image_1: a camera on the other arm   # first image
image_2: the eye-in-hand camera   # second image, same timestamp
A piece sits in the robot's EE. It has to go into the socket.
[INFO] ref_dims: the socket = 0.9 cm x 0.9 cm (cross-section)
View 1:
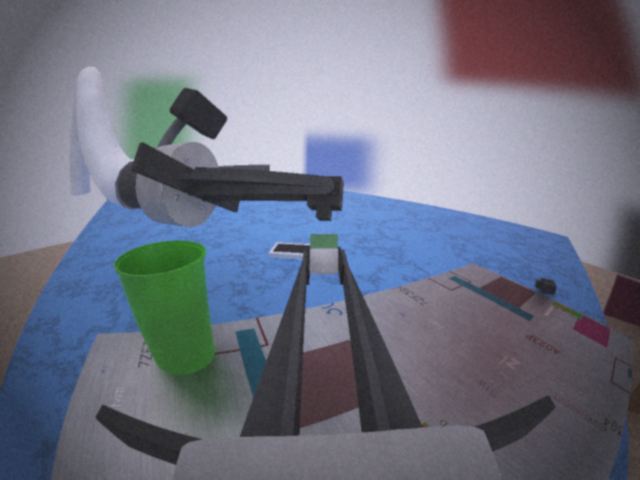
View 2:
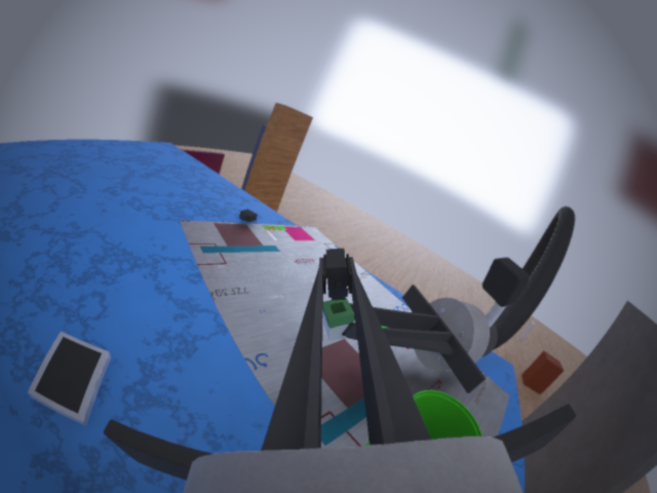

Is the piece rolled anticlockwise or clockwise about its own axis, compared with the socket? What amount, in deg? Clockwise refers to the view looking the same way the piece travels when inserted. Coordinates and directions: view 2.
clockwise, 15.0 degrees

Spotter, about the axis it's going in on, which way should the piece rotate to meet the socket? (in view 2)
Counterclockwise

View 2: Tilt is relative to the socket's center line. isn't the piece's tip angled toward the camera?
yes

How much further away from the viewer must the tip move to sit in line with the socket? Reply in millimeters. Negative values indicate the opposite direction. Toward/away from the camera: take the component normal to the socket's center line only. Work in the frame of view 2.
+0.1
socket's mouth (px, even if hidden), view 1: (323, 236)
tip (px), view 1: (323, 219)
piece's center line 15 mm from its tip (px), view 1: (325, 197)
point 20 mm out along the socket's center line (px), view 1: (323, 205)
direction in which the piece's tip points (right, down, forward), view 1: [-0.10, 0.98, -0.18]
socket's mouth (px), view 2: (338, 307)
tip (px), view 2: (338, 295)
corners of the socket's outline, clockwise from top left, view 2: (329, 304), (342, 301), (346, 311), (333, 314)
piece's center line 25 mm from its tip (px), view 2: (335, 262)
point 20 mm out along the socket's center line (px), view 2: (338, 285)
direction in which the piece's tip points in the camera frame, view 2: [0.08, 0.89, 0.44]
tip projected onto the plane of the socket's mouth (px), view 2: (338, 307)
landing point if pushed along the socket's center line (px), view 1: (323, 236)
